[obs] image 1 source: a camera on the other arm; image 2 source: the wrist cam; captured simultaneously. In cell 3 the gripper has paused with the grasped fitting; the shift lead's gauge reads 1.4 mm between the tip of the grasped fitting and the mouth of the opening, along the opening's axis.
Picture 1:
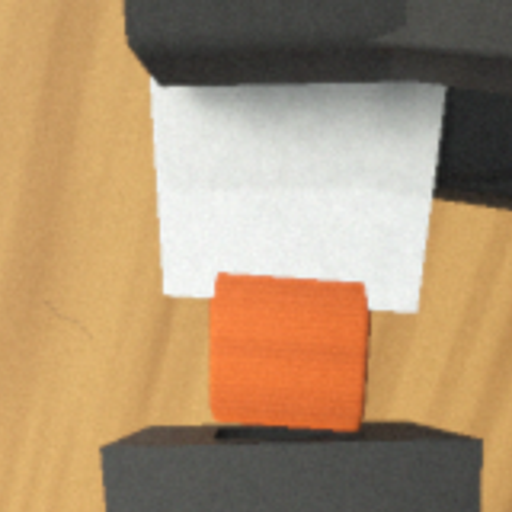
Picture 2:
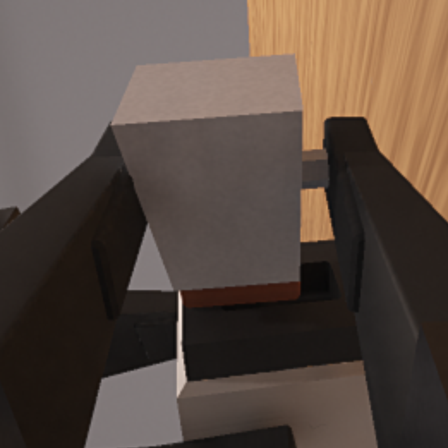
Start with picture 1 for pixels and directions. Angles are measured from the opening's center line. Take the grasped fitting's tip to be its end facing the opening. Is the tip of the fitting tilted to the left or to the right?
The tip is tilted to the left.
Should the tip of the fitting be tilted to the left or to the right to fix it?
The tip should be tilted to the right.
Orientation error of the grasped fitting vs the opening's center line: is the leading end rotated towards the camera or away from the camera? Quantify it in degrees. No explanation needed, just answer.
Away, 4 degrees
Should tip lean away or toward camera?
toward
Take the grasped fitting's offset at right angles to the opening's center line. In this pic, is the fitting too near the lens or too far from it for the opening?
Too near
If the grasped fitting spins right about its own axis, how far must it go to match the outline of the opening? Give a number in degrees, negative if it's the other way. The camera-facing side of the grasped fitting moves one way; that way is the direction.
6
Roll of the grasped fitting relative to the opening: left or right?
Left
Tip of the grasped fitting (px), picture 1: [296, 411]
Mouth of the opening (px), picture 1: [285, 431]
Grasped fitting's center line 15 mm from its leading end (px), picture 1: [308, 124]
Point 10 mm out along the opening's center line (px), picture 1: [279, 263]
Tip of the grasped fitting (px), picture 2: [242, 283]
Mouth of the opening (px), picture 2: [278, 284]
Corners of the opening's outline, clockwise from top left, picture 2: [218, 271], [329, 260], [342, 298], [222, 311]
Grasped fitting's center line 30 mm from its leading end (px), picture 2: [214, 98]
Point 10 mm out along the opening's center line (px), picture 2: [278, 230]
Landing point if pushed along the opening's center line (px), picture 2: [243, 290]
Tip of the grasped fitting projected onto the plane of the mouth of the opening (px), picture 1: [297, 435]
